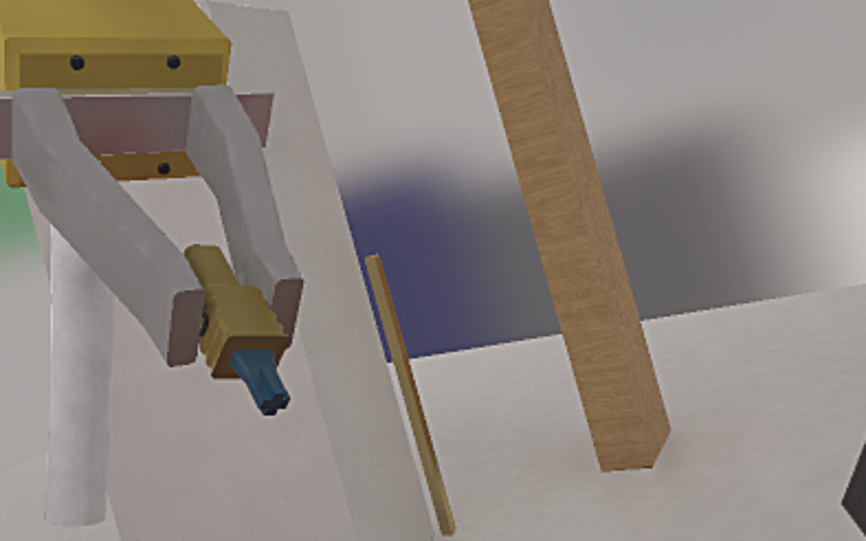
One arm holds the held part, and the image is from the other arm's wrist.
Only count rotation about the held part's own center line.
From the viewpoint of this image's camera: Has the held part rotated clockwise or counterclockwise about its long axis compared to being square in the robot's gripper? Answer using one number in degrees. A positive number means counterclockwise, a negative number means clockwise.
-11

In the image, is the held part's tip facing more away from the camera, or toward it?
Toward
